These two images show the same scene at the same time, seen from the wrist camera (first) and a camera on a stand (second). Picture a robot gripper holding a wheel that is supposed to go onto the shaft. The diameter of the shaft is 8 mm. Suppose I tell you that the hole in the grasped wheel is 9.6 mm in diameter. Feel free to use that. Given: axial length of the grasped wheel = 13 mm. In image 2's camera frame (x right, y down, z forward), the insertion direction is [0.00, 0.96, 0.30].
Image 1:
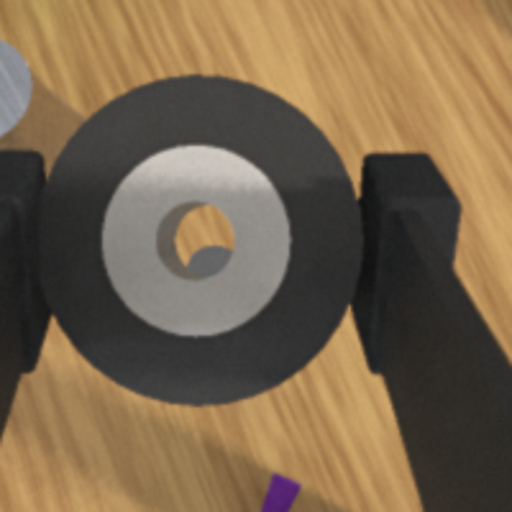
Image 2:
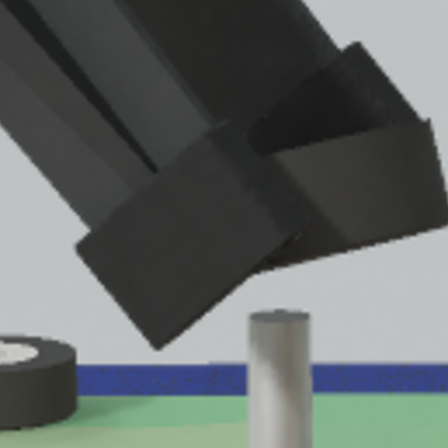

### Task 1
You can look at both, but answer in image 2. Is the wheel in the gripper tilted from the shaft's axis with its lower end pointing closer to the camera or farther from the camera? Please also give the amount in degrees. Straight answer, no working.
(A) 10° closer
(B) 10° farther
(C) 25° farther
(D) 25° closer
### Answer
A
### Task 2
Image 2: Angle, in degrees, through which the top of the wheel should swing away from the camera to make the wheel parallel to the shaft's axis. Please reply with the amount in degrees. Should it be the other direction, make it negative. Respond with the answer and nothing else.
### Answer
-10
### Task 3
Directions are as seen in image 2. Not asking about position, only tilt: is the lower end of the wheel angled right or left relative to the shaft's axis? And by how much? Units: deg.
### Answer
Right, 13°
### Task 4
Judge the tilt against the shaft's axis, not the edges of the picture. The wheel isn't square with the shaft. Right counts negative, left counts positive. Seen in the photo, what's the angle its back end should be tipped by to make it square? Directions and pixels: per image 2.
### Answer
-13°
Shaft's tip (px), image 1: [214, 272]
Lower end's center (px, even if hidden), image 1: [210, 240]
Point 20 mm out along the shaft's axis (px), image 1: [205, 232]
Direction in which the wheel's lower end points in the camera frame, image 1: [0.15, -0.02, 0.99]
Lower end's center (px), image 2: [299, 262]
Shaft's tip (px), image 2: [279, 316]
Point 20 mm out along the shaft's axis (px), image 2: [278, 157]
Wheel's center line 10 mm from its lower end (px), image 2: [280, 183]
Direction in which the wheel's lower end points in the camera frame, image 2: [0.23, 0.97, 0.12]
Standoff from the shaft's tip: 7.0 mm
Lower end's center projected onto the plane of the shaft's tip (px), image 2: [299, 317]
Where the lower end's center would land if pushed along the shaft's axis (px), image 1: [213, 254]
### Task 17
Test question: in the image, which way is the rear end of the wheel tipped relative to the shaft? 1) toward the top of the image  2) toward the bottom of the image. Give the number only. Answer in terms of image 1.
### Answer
2
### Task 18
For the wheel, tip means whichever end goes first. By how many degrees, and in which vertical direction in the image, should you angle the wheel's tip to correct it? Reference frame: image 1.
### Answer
16° down
